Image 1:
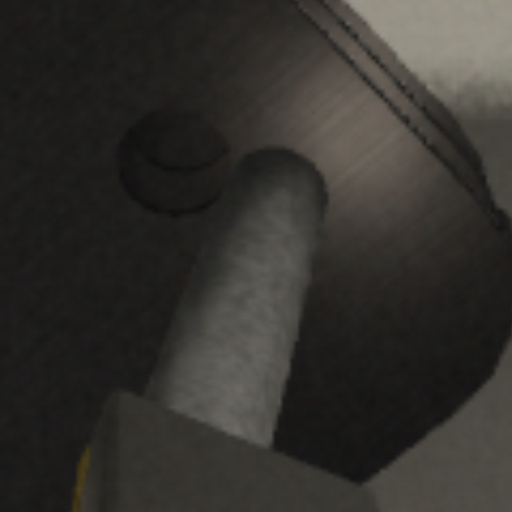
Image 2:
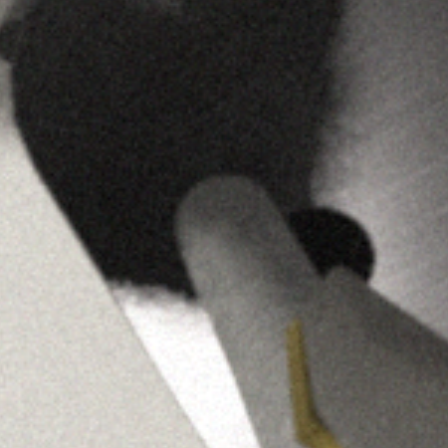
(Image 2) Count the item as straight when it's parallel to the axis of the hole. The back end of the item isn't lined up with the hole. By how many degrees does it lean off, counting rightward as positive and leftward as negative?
+7°
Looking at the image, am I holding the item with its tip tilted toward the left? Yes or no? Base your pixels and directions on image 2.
Yes
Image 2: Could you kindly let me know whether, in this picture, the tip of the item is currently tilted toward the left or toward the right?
The tip is tilted toward the left.
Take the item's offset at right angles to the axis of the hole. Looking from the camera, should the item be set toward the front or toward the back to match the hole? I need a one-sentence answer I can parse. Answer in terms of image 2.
It should be set toward the back.
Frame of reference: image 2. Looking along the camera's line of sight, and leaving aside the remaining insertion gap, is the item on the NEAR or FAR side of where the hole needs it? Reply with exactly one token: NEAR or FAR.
NEAR
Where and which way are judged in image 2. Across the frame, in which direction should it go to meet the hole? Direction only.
right
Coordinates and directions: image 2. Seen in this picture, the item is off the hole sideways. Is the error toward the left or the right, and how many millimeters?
Toward the left, 9.7 mm
